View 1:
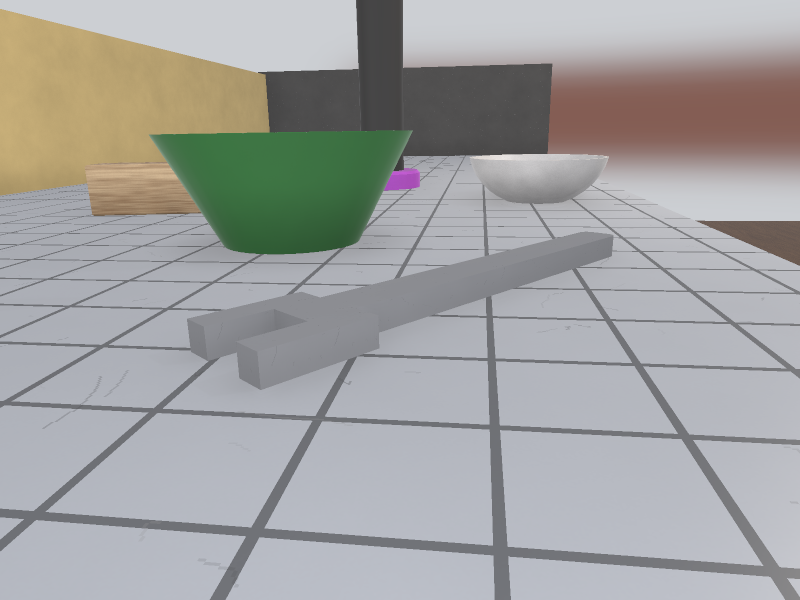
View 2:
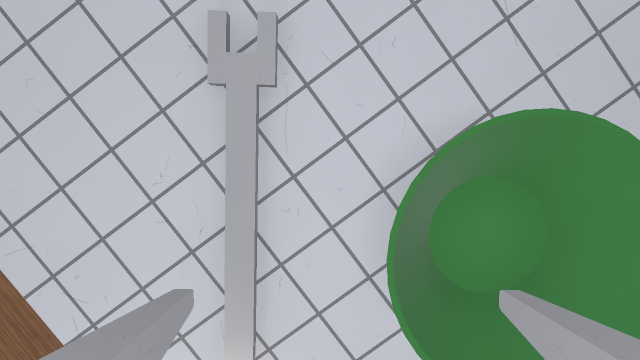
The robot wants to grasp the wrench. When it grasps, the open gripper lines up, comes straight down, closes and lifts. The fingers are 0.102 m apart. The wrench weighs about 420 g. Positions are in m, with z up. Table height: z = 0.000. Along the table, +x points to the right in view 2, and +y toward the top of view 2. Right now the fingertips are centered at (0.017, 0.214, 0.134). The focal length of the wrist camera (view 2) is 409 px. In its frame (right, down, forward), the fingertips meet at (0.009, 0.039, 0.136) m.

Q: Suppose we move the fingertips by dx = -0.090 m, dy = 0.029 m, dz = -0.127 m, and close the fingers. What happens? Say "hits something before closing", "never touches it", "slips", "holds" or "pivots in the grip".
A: holds

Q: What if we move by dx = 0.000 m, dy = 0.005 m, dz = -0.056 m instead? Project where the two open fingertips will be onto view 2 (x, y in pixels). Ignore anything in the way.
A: (229, 241) and (446, 242)

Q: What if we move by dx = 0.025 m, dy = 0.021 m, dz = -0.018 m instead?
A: (274, 223) and (546, 224)

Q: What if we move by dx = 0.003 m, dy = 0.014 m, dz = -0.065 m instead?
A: (239, 220) and (448, 220)
